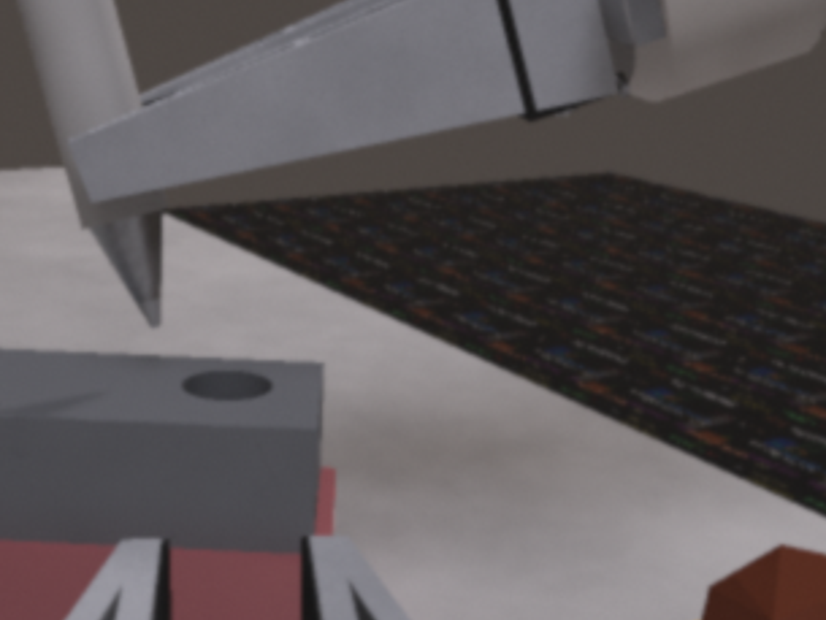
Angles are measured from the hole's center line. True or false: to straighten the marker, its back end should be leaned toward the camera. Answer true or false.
true

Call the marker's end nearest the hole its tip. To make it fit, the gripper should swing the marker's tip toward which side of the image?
Left

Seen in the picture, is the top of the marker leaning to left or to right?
left

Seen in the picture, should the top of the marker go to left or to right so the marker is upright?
right

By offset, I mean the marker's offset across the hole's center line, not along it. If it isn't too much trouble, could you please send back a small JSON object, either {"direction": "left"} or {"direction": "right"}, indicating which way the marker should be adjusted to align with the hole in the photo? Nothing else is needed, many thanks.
{"direction": "right"}

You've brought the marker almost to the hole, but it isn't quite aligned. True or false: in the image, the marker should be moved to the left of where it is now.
False

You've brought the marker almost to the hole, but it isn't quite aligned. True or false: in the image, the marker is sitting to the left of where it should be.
True

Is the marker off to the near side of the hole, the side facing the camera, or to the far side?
far

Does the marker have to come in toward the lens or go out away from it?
in

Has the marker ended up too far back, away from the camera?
Yes
